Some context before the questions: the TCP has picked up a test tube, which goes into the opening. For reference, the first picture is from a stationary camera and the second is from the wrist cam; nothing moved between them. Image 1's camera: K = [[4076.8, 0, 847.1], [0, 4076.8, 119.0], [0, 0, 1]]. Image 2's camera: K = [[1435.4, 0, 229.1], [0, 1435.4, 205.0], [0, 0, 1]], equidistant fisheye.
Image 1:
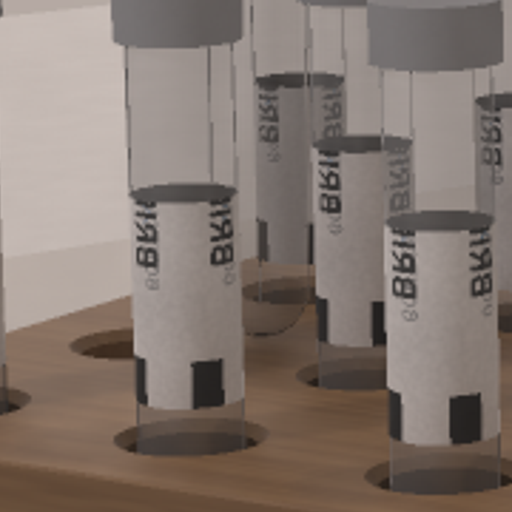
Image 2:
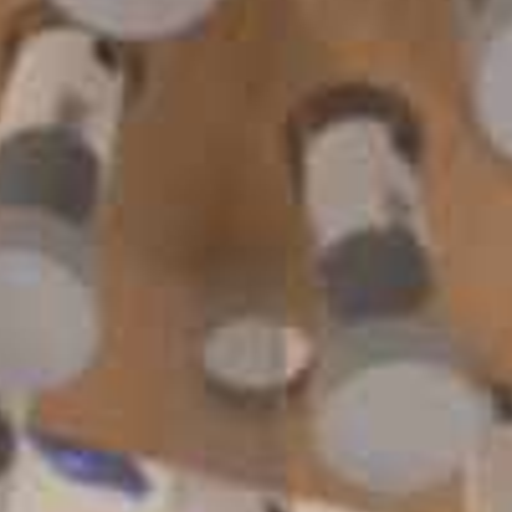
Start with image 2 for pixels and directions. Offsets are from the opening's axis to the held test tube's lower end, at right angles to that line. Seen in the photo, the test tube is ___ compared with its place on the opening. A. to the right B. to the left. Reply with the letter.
B
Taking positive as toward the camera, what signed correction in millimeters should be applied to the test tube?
-16.0 mm
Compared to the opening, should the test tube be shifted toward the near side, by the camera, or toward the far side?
Toward the far side, 16.0 mm.
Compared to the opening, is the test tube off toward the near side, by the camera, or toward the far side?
Toward the near side, 16.0 mm.
